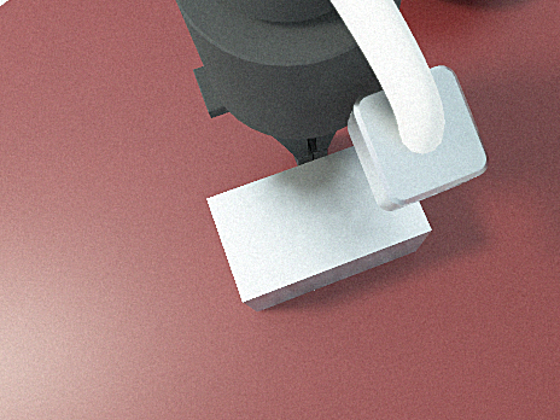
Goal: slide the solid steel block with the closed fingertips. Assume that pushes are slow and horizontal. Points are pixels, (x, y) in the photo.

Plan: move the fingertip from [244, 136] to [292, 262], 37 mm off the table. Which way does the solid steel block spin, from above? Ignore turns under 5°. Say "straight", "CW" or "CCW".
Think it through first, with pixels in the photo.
In the photo, it goes mostly down.
The center of mass is at [319, 227]. Projected to the push's height, it's at [319, 220].
The push's line passes left of the center of mass.
Pushing down, left of the center of mass, turns it counterclockwise.
Answer: CCW
